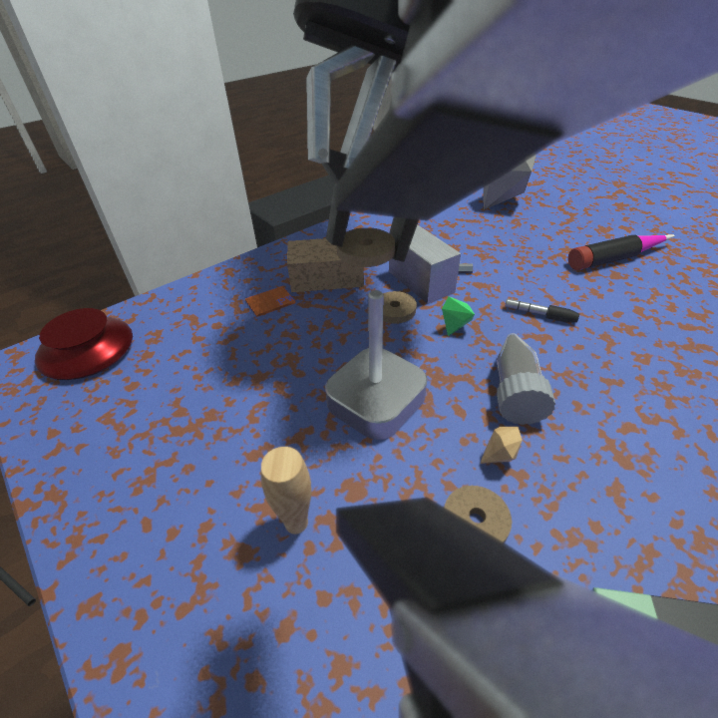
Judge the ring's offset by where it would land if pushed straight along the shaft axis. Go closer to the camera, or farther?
Closer.
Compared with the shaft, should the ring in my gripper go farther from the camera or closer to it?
It should go closer to the camera.
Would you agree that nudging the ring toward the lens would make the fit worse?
No
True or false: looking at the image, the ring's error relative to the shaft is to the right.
False
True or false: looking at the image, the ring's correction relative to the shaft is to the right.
True
